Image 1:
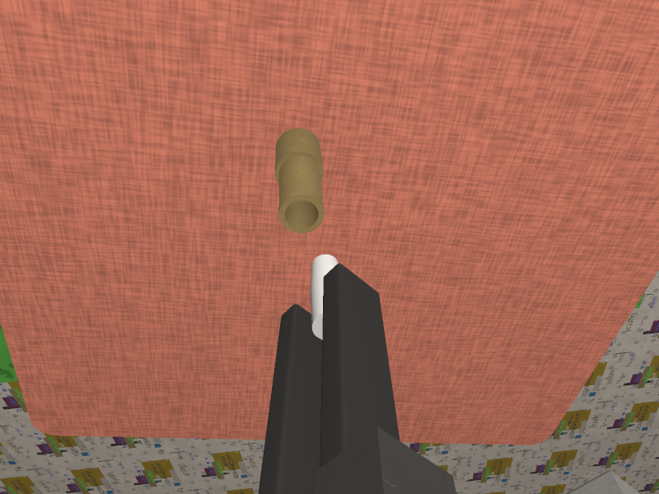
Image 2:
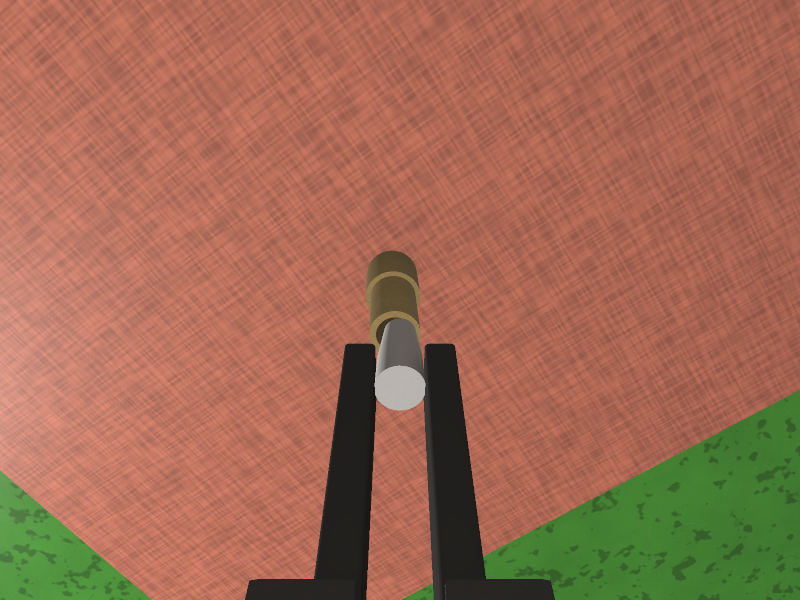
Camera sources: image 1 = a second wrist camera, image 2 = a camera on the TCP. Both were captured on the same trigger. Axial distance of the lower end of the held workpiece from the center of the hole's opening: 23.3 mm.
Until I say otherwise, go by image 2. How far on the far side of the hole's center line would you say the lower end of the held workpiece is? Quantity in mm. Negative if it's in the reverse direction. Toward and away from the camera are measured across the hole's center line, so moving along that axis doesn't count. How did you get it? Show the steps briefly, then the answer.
Image 2: tip at [400, 332], hole at [394, 334]
Image 1: tip at [324, 265], hole at [301, 214]
Let g be the gap along the axis, d the offset away from image 2's camera, and s the offset to the right in image 2
s ≈ 1.8 mm
In image 2 it looks -0.6 mm out along the axis: 0.44 g + 0.9 d - 0.01 s = -0.6
In image 1 it looks 20.3 mm out along the axis: 0.54 g - 0.55 d + 0.64 s = 20.3
Solving: g = 23.2 mm, d = -12.0 mm
Answer: -12.0
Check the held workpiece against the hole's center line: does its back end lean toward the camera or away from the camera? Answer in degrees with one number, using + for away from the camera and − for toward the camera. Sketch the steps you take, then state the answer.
Tip at [400, 332]
30 mm back along its center line: [400, 379]
If it were straight, that would be at [403, 378]
The difference has a component of 0.3 px away from the camera
At about 3.07 px/mm, that's 0.3 / 3.07 = 0.1 mm
Its back end leans asin(0.1 / 30) = 0° that way
Answer: 0
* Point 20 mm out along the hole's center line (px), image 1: [303, 242]
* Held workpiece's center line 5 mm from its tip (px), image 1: [325, 272]
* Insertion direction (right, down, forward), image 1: [-0.07, -0.59, 0.80]
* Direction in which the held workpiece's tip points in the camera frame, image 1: [-0.09, -0.57, 0.82]
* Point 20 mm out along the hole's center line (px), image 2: [396, 360]
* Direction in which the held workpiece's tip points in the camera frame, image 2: [0.00, -0.40, 0.92]
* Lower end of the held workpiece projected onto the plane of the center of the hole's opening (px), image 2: [398, 304]
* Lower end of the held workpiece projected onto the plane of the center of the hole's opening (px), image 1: [321, 231]
